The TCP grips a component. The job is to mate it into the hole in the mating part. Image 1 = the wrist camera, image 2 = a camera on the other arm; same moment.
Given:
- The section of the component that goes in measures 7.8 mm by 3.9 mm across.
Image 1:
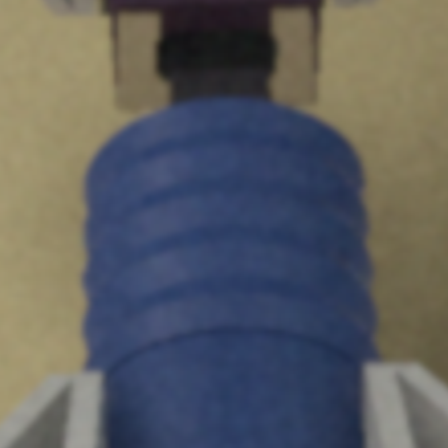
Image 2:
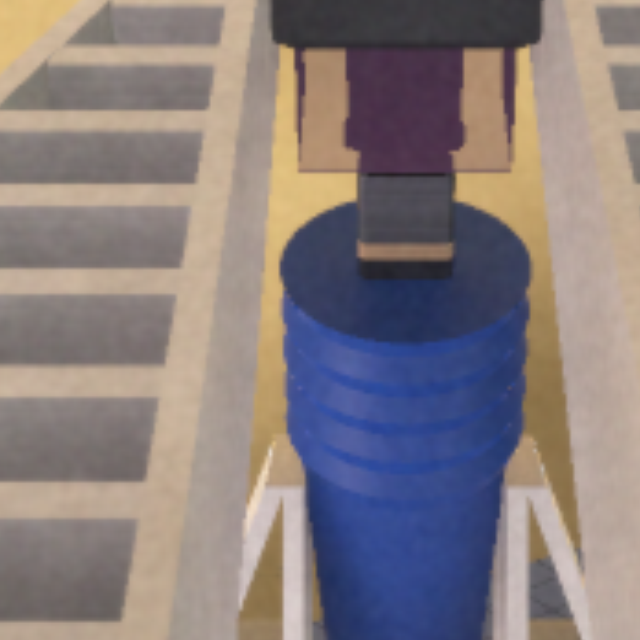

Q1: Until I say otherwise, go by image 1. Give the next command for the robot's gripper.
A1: It's lined up and straight, so slide it straight in.
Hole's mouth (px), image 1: (216, 57)
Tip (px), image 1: (220, 87)
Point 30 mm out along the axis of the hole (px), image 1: (228, 378)
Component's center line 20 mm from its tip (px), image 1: (228, 298)
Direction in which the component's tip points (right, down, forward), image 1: [-0.03, -0.87, 0.48]
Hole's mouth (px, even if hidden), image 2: (404, 131)
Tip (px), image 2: (406, 162)
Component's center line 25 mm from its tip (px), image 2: (404, 399)
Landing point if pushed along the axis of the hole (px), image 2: (406, 130)
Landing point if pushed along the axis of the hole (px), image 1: (218, 58)
